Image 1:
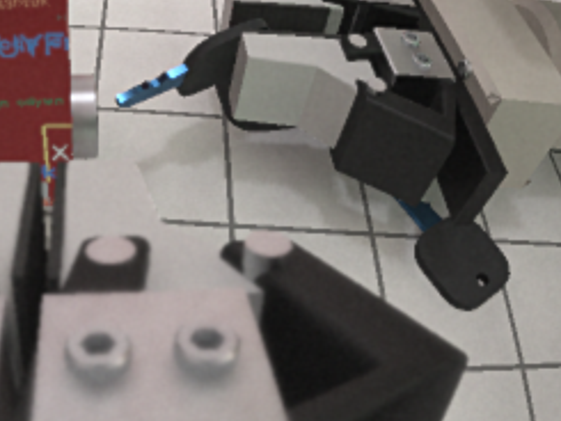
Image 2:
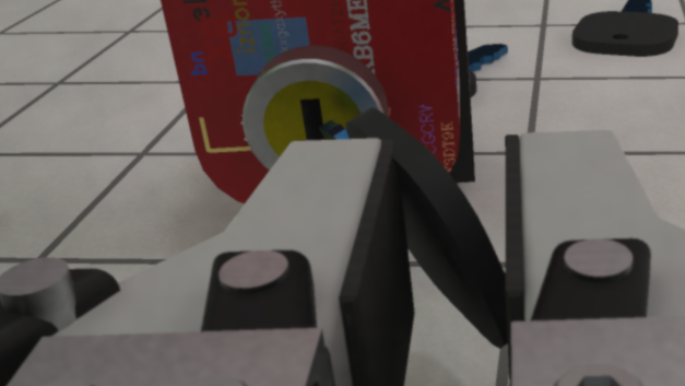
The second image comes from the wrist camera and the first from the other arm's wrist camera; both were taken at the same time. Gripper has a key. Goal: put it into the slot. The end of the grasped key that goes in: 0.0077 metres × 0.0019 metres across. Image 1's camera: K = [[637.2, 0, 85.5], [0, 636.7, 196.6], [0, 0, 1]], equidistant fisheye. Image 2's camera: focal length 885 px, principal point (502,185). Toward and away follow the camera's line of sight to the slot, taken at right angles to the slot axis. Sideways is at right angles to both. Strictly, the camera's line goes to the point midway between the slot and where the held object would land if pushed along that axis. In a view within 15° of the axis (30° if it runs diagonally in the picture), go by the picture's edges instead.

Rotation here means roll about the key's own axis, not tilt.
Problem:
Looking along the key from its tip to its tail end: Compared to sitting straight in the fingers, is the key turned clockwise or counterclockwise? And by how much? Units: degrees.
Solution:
19 degrees clockwise

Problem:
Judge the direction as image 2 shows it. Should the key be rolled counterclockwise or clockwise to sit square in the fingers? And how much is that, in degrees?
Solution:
19 degrees clockwise

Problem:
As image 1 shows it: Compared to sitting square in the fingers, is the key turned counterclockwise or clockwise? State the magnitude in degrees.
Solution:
19 degrees clockwise

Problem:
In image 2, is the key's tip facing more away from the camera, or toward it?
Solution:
Away

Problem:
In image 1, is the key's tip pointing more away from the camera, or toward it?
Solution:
Toward

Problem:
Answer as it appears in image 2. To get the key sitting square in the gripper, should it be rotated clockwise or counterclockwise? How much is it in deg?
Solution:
19 degrees clockwise
